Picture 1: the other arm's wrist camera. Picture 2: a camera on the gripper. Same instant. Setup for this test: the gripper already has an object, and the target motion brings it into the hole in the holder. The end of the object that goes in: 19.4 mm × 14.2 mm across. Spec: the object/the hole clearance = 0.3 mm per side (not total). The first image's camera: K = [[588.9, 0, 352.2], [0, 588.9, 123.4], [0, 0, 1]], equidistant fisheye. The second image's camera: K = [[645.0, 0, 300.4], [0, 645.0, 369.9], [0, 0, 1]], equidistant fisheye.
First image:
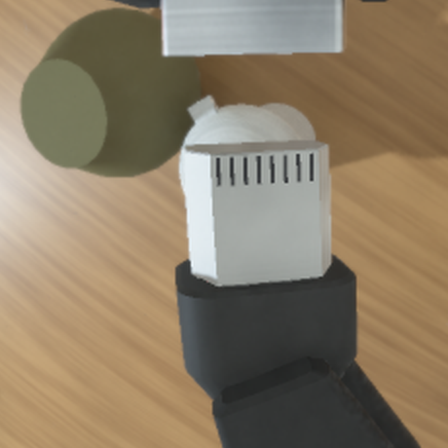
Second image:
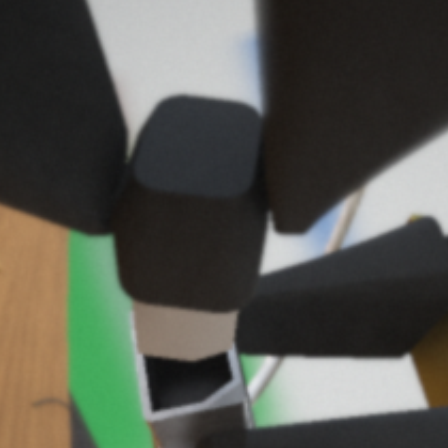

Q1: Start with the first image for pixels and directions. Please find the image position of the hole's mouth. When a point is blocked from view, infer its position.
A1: (260, 48)

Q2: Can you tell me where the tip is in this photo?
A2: (256, 146)

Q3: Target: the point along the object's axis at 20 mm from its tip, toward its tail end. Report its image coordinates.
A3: (262, 288)

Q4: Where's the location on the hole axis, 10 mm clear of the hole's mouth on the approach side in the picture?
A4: (263, 120)

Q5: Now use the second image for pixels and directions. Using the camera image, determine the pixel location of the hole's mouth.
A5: (184, 353)

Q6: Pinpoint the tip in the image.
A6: (192, 307)

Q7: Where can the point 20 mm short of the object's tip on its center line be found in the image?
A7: (196, 225)

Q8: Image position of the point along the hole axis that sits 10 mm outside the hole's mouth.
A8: (176, 323)

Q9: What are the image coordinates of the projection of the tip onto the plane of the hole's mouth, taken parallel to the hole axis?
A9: (201, 347)

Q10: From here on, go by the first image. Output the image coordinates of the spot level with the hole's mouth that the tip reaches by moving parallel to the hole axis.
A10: (253, 50)

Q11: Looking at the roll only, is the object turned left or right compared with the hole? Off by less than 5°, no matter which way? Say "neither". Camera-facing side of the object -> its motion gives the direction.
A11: Right

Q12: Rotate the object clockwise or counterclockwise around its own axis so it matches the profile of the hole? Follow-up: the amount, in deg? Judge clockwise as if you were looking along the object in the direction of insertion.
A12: 17° counterclockwise

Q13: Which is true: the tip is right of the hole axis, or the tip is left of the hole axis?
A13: Left

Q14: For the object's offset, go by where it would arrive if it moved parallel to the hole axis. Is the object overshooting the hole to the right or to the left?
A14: left

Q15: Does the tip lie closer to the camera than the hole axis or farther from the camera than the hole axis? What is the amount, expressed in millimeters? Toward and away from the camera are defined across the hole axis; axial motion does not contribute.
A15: 3.0 mm closer

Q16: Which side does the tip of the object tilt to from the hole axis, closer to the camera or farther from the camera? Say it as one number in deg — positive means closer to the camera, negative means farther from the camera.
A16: -8

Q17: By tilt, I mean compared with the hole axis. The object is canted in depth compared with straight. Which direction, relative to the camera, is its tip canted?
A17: Away from the camera
